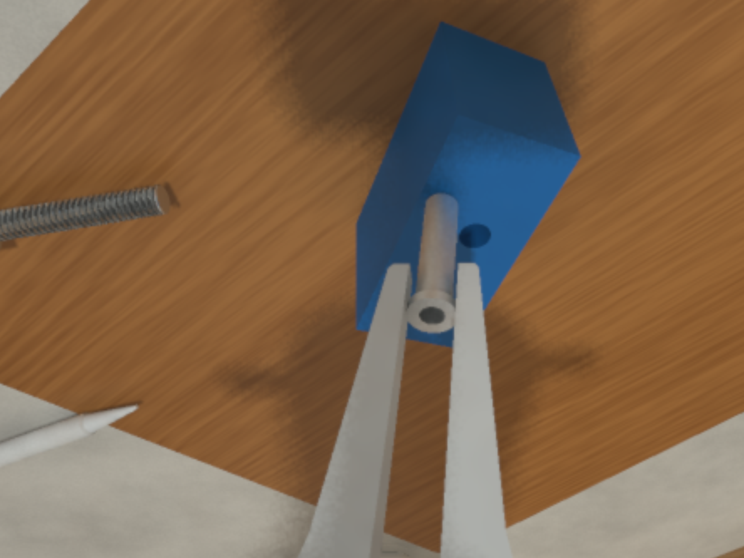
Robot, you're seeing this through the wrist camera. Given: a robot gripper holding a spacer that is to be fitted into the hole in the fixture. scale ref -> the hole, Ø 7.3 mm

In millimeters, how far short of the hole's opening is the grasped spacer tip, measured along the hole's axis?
1.8 mm

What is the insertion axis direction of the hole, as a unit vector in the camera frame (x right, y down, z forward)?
[-0.15, -0.70, 0.69]

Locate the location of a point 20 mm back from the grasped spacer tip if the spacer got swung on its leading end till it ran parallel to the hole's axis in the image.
[450, 271]

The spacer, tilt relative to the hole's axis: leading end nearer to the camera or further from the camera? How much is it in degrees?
further, 1°

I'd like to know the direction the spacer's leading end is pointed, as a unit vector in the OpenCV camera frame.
[-0.02, -0.71, 0.70]

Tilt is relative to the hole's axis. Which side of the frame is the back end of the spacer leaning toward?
Left

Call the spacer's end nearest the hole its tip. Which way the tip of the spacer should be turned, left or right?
It should be turned to the left.

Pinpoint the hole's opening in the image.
[474, 236]

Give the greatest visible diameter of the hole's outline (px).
32 px

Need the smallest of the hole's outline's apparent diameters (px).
24 px

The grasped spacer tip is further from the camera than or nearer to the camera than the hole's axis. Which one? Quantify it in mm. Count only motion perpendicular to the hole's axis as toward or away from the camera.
nearer, 11.3 mm

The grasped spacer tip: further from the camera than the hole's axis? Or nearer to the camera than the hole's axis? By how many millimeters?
nearer, 11.3 mm

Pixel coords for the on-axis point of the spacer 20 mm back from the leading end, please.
[436, 272]

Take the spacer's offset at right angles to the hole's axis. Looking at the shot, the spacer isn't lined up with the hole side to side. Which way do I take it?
Right

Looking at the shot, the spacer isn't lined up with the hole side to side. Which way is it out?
Left

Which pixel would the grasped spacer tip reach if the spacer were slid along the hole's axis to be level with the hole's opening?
[441, 201]
